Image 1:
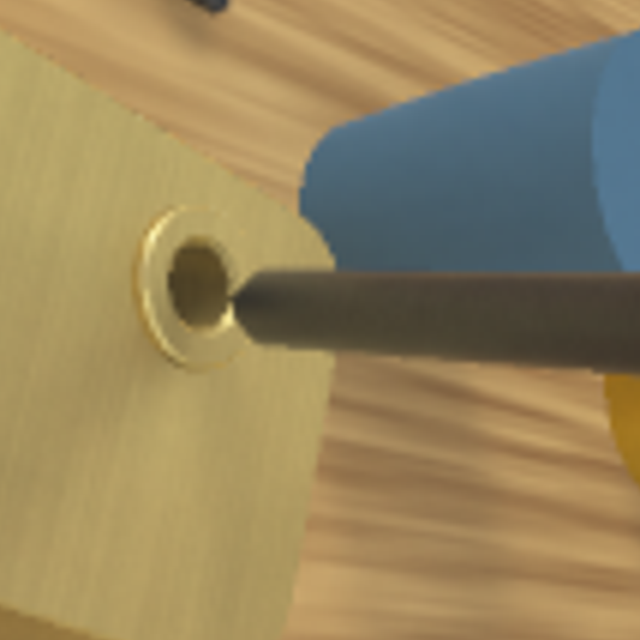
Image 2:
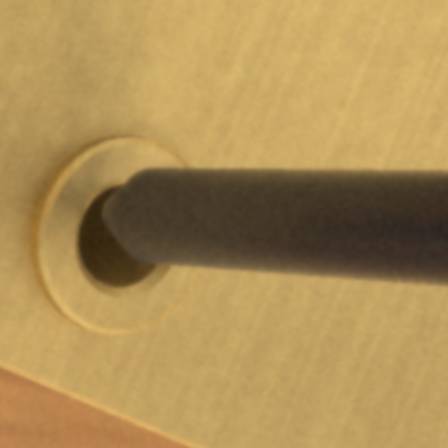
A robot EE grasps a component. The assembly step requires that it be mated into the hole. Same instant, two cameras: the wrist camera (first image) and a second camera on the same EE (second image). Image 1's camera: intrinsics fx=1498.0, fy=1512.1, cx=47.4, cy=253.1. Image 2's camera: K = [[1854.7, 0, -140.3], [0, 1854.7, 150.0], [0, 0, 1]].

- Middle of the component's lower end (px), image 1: [239, 306]
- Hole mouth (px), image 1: [204, 285]
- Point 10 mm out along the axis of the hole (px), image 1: [288, 274]
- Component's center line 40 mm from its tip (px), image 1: [613, 323]
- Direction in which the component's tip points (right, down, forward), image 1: [-0.53, 0.00, 0.85]
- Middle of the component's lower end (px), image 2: [114, 213]
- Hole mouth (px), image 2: [128, 237]
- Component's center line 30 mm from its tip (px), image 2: [437, 227]
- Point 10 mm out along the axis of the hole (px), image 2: [204, 259]
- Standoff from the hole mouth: 1.8 mm
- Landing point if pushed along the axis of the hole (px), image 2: [102, 210]
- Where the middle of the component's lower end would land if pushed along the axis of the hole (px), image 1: [225, 308]

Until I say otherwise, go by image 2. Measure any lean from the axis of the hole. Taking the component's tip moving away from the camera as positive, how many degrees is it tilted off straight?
-6°

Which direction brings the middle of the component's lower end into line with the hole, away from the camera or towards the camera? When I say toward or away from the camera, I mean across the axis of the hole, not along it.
Away

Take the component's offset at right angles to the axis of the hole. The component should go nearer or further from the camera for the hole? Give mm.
Further, 2.8 mm.

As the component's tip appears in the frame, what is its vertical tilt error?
Tip tilted down

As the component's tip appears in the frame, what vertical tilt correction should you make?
Tip tilted up

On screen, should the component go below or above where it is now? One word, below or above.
below

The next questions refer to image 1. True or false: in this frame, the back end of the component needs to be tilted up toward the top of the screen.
True

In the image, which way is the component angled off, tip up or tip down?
Tip up

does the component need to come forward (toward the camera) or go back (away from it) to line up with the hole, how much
forward, 2.3 mm

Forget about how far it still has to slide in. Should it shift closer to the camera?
Yes
